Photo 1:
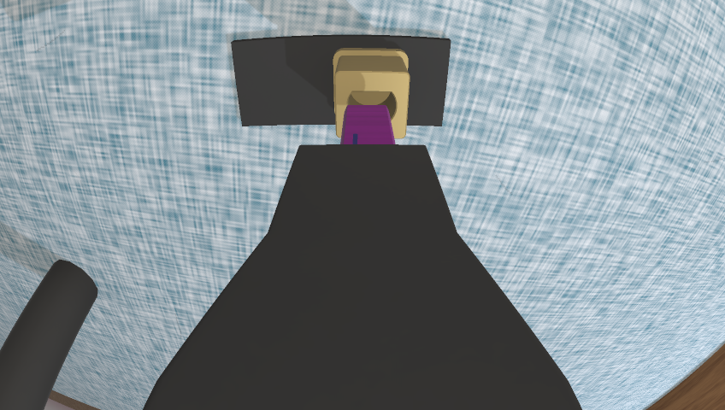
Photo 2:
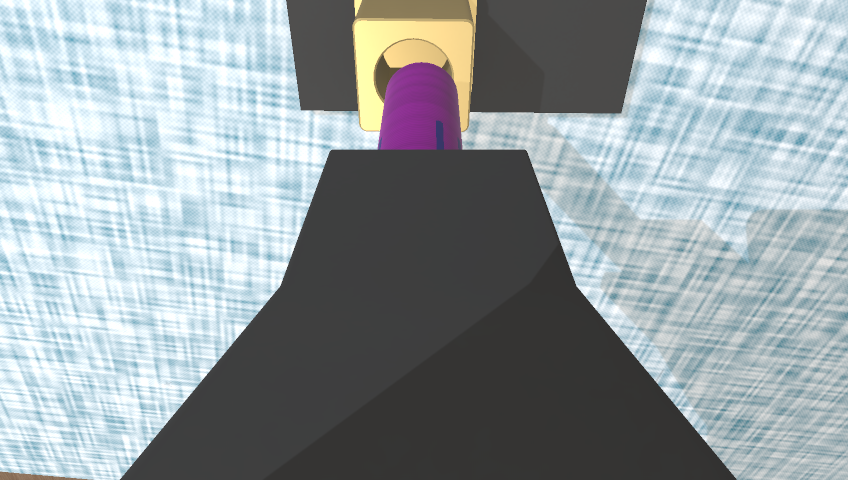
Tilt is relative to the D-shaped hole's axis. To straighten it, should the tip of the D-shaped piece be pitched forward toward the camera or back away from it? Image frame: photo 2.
The tip should be pitched back away from the camera.
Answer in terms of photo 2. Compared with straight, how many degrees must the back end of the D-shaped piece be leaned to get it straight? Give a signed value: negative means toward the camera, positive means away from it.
-3°
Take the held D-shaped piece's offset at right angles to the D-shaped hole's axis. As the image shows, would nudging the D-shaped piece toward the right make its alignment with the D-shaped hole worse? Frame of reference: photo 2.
Yes
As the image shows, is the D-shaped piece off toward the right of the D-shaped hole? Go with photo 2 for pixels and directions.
Yes
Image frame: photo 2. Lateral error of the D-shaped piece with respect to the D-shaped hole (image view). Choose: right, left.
Right
